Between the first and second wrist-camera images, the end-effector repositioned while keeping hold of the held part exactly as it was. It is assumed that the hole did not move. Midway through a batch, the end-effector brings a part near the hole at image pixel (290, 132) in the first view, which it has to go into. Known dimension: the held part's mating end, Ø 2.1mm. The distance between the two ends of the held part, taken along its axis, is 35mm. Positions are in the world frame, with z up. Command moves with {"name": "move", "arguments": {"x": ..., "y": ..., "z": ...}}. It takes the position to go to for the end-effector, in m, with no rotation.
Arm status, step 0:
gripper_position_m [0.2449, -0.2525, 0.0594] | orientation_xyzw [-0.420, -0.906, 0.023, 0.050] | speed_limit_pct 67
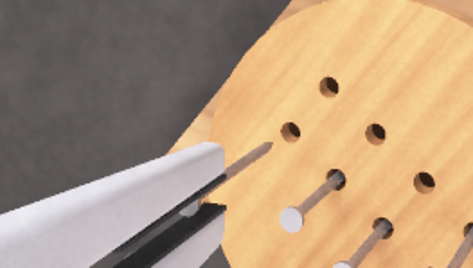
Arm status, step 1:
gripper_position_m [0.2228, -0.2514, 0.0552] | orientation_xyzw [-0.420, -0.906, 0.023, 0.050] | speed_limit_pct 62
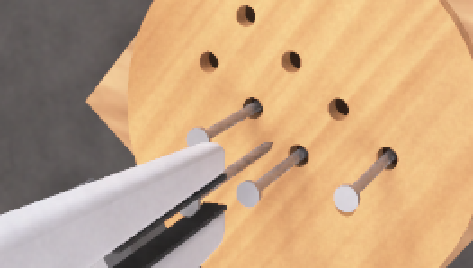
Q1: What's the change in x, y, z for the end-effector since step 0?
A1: [-0.0221, 0.0011, -0.0042]

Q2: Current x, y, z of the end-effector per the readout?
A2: [0.2228, -0.2514, 0.0552]
